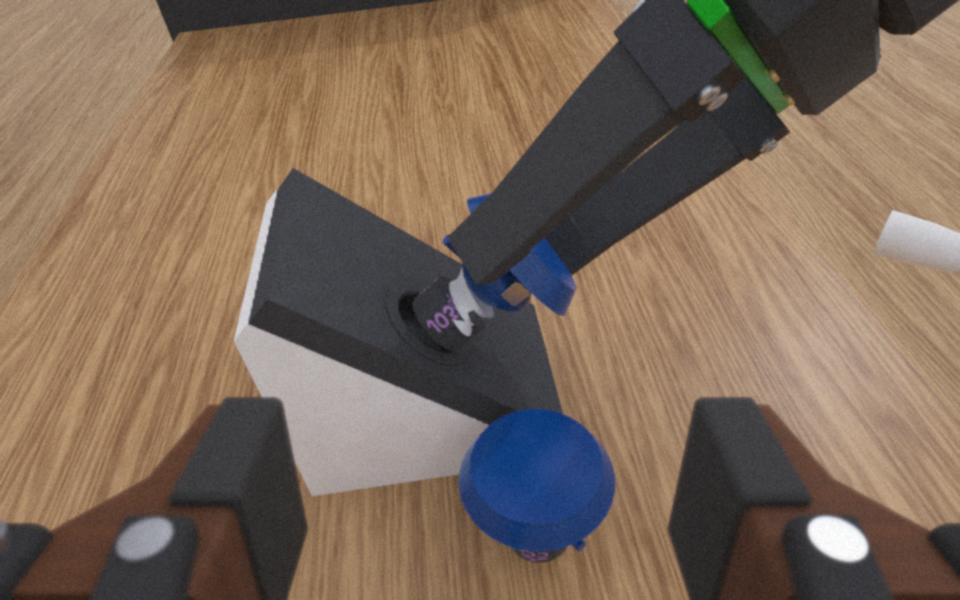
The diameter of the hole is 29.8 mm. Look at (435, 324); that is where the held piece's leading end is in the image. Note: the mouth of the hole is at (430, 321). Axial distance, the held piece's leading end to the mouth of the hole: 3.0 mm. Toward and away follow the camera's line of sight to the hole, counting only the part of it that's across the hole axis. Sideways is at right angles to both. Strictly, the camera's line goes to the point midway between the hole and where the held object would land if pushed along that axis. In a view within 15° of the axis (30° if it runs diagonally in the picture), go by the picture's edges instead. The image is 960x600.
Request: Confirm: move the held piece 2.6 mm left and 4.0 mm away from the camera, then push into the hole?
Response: No. Swing the held piece's rear end 5 degrees left and 12 degrees toward the camera, pivoting on its tip. Then make that move, and guide it straight in.
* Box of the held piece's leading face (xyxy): [412, 299, 457, 350]
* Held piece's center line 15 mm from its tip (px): (463, 301)
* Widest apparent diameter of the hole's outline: 72 px
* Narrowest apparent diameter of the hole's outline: 38 px
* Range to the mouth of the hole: 25.9 cm
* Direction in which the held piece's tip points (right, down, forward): [-0.74, 0.61, 0.27]
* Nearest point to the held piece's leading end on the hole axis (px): (434, 316)
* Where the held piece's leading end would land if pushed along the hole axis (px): (430, 329)
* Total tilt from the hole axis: 13 degrees
